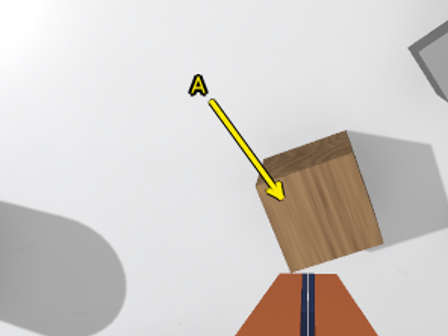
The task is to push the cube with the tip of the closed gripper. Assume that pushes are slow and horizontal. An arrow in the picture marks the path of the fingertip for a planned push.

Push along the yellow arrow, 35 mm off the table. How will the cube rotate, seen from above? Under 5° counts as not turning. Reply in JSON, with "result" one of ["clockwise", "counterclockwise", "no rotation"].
{"result": "counterclockwise"}
